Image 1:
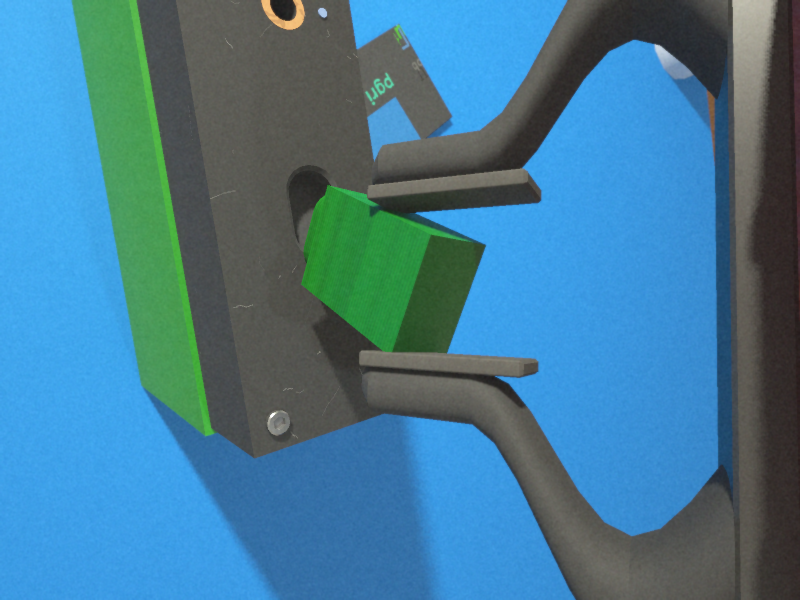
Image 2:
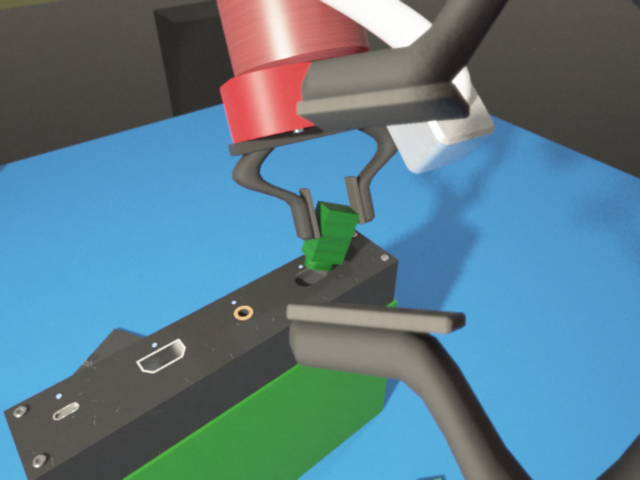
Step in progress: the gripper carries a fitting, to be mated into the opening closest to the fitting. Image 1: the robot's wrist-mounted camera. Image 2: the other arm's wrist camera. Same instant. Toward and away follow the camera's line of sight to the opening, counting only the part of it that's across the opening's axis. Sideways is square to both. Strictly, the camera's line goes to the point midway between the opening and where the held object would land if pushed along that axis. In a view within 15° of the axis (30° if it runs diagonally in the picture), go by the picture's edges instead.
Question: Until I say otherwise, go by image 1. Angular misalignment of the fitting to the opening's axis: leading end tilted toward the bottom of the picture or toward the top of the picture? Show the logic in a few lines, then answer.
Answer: Leading end at [326, 231]
30 mm back along its center line: [419, 287]
If it were straight, that would be at [412, 203]
The difference has a component of 82.7 px toward the bottom of the picture
At about 6.31 px/mm, that's 82.7 / 6.31 = 13.1 mm
Its rear end leans asin(13.1 / 30) = 26° that way, so its leading end points toward the top of the picture
=> up

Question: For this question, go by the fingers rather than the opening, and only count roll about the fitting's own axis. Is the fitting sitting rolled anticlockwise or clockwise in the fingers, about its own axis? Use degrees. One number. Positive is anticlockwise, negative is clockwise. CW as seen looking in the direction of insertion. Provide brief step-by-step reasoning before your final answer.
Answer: Across its leading end, its midline runs from [317, 267] to [337, 194]
Square in the fingers, that would run from [316, 267] to [338, 194]
So it's rolled about 2° anticlockwise
=> 2

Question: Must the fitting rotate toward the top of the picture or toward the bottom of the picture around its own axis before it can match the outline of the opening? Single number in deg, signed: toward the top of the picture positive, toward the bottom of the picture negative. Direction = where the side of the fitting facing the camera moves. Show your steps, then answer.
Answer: Across its leading end, its midline runs from [317, 267] to [337, 194]
Matched to the opening, that would run from [324, 267] to [329, 193]
So it's rolled about 13° toward the top of the picture
=> -13

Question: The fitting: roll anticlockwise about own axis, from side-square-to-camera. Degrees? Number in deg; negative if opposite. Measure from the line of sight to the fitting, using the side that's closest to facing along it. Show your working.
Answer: Across its leading end, its midline runs from [317, 267] to [337, 194]
Square to the camera, that would run from [307, 264] to [346, 198]
So it's rolled about 19° anticlockwise
=> 19
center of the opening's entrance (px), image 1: [316, 212]
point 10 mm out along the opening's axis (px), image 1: [338, 203]
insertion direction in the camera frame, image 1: [-0.56, 0.05, 0.83]
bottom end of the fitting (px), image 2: [317, 266]
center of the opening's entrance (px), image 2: [310, 275]
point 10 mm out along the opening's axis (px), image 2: [310, 261]
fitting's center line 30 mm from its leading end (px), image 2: [336, 216]
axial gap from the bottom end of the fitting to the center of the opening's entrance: 3.9 mm
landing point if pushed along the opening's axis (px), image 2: [317, 272]
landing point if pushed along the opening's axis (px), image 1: [318, 234]
